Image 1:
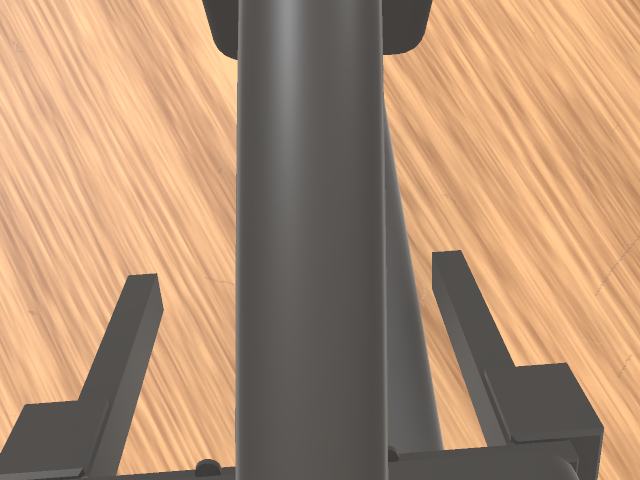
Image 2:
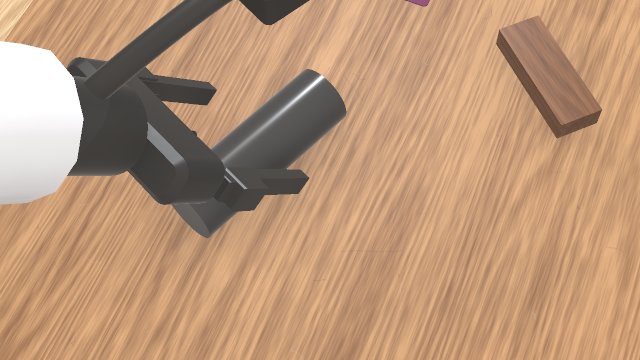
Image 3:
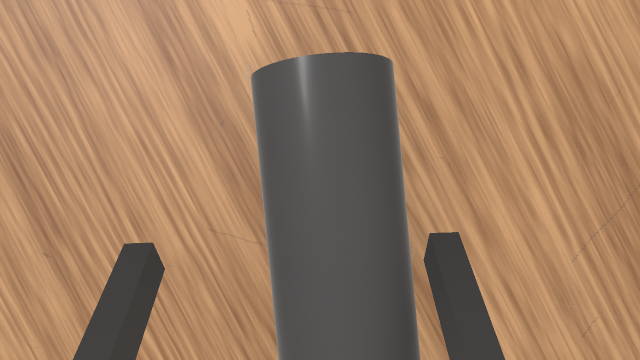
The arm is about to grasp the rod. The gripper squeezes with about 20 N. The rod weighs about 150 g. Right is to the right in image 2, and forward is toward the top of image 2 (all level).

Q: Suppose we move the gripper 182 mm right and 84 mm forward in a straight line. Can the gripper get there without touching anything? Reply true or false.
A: false
